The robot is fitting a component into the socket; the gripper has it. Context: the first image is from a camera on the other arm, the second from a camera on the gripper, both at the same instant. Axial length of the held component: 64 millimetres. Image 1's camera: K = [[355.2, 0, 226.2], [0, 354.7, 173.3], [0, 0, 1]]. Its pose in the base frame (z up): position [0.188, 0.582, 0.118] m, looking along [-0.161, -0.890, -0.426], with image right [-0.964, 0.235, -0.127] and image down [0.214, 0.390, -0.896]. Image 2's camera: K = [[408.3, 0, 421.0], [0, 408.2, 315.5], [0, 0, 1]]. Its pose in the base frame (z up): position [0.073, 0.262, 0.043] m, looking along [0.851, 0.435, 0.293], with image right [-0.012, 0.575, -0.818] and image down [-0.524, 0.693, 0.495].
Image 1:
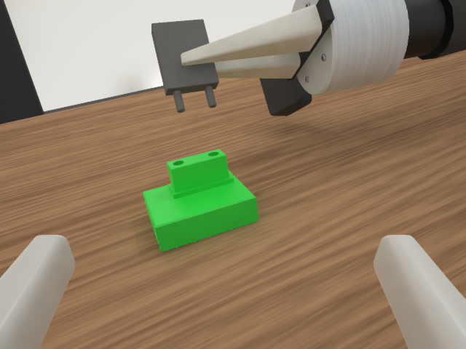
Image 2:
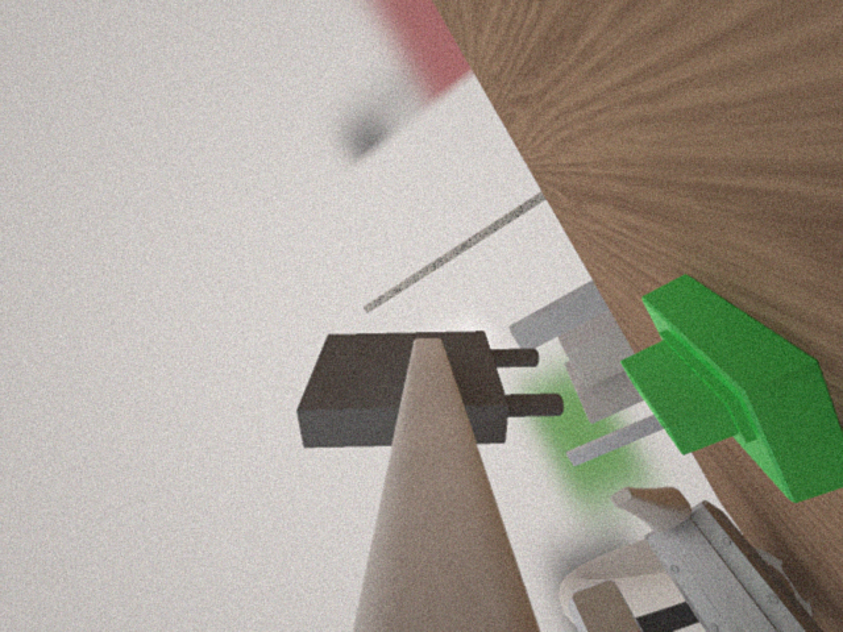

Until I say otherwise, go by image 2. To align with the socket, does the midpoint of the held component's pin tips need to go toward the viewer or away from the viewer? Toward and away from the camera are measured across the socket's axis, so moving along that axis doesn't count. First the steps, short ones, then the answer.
Image 2: tip at [548, 378], socket at [647, 403]
Image 1: tip at [197, 109], socket at [196, 158]
Let g be the gap along the axis, d the offset away from image 2's camera, and s the offset downward in image 2
s ≈ -18.1 mm
In image 2 it looks 18.4 mm out along the axis: 1.0 g + 0.05 d = 18.4
In image 1 it looks 6.7 mm across the axis (right is positive): -0.6 d + 0.8 s = 6.7
Solving: g = 20.2 mm, d = -35.3 mm
Final answer: Away

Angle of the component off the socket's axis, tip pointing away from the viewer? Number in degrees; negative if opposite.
+27

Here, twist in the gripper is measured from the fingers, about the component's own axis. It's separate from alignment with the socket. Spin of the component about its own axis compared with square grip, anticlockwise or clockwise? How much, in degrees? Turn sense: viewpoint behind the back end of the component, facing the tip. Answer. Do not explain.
7 deg anticlockwise

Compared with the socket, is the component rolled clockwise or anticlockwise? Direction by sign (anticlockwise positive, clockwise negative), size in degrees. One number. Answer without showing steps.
-1

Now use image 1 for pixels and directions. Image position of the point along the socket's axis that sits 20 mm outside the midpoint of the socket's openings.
[190, 127]

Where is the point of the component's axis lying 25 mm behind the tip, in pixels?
[189, 75]

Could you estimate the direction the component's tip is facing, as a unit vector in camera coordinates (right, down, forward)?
[0.24, 0.96, -0.15]

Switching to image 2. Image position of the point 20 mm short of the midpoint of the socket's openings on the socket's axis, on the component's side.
[589, 429]

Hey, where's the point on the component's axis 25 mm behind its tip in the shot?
[457, 380]

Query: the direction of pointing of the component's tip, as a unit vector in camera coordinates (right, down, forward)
[1.00, -0.02, 0.00]

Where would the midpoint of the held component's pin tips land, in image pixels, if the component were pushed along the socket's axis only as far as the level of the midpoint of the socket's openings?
[618, 344]

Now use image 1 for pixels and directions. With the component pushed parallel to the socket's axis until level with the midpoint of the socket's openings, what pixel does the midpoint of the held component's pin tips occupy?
[201, 136]
